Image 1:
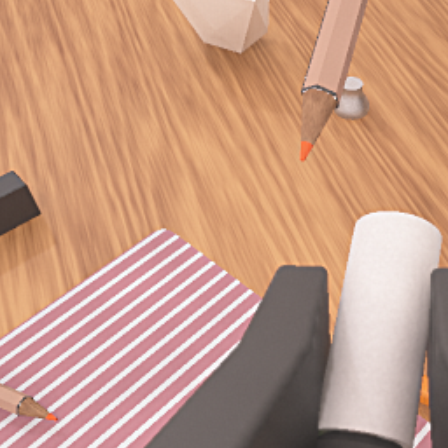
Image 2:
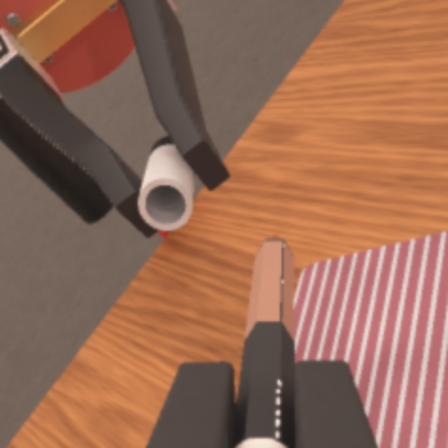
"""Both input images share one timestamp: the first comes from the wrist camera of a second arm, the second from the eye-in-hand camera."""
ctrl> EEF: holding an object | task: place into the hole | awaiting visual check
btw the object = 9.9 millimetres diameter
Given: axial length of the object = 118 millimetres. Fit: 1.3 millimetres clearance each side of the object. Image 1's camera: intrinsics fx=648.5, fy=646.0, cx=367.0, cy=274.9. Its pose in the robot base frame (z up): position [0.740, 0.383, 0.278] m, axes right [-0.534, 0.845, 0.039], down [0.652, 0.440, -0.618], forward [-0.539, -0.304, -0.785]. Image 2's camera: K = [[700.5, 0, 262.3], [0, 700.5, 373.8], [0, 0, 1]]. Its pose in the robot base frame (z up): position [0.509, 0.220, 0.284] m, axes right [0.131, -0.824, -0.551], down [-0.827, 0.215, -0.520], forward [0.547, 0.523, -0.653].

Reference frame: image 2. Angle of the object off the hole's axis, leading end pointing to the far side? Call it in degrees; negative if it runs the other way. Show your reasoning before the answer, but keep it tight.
If it were straight, the object would be seen about 22° from end-on
It's seen about 18° from end-on
Its rear end leans 22 - 18 = 4° to the near side, so its leading end points to the far side
=> 4
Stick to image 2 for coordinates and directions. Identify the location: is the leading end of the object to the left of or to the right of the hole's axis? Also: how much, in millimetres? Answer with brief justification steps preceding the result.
Leading end at x=275, y=234, hole at x=165, y=204
Gap along the axis ≈ 26.1 mm
Pushed straight in, it lands at x=269, y=203
Its miss has a component of 103.6 px right
Scale that way ≈ 3.23 px/mm
Offset = 103.6 / 3.23 = 32.1 mm
=> Right, 32.1 mm
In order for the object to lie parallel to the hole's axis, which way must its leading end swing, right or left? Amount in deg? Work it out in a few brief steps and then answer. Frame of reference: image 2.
Leading end at x=275, y=234
50 mm back along its center line: x=271, y=307
If it were straight, that would be at x=294, y=318
The difference has a component of 22.8 px left
At about 4.56 px/mm, that's 22.8 / 4.56 = 5.0 mm
Its rear end leans asin(5.0 / 50) = 6° that way, so its leading end points right
=> Left, 6 degrees
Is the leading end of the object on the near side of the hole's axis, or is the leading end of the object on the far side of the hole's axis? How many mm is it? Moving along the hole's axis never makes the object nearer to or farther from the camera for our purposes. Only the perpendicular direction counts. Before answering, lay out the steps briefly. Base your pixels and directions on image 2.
Image 2: leading end at x=275, y=234, hole at x=165, y=204
Image 1: leading end at x=302, y=160, hole at x=398, y=234
Let g be the gap along the axis, d the offset away from image 2's camera, and s the offset to the right in image 2
s ≈ 32.0 mm
In image 2 it looks 2.2 mm out along the axis: 0.33 g + 0.92 d - 0.21 s = 2.2
In image 1 it looks 13.5 mm out along the axis: 0.88 g - 0.37 d - 0.29 s = 13.5
Solving: g = 26.0 mm, d = 0.4 mm
=> Far side, 0.4 mm
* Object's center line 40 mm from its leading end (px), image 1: x=341, y=24
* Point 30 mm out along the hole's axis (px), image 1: x=419, y=109
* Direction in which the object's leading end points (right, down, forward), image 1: [-0.22, 0.92, -0.32]
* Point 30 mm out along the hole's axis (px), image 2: x=159, y=241
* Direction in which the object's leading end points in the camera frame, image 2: [0.04, -0.49, 0.87]
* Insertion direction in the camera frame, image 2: [-0.06, -0.54, 0.84]
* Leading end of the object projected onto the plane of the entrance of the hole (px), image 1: x=277, y=258
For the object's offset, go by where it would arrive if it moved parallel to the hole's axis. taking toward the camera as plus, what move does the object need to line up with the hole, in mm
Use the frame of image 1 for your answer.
+22.5 mm
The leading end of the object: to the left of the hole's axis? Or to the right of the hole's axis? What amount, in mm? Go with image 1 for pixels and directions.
Left, 22.8 mm
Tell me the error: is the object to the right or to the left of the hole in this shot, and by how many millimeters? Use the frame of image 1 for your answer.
To the left, 22.8 millimeters
